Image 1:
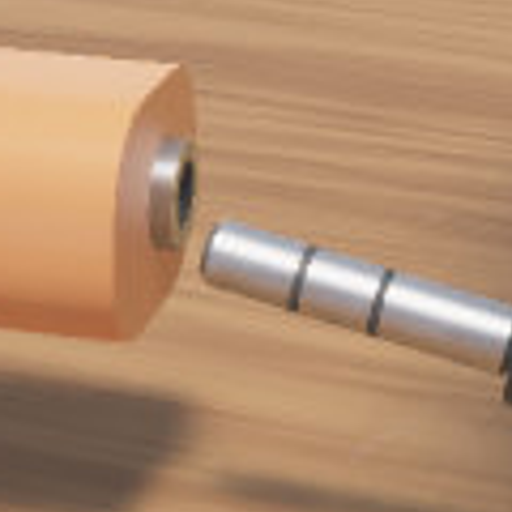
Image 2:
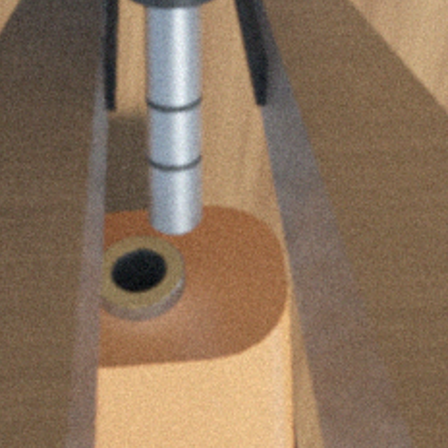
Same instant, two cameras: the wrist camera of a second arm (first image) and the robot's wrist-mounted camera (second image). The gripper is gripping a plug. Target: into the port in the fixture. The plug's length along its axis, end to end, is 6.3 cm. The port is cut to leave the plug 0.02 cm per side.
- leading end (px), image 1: (208, 249)
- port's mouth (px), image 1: (185, 194)
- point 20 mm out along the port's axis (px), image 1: (396, 215)
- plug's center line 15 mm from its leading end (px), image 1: (362, 297)
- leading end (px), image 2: (174, 223)
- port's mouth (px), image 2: (138, 270)
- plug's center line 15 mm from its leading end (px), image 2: (173, 111)
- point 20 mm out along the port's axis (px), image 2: (121, 139)
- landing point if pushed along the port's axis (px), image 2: (177, 243)
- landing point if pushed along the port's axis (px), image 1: (172, 246)
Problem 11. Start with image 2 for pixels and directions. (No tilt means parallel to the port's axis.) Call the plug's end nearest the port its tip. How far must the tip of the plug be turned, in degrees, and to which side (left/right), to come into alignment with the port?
4.8 degrees, right
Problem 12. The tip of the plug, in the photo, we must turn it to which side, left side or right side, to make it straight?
right
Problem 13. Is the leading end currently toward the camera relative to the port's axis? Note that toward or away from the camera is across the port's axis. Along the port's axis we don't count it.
no
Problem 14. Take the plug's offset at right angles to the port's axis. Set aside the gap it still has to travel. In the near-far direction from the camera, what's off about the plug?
It's too far from the camera.
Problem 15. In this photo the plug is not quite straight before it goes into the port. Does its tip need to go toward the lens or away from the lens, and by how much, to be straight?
Away from the lens, 9.7°
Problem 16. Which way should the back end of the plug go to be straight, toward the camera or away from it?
Toward the camera, by 9.7°.
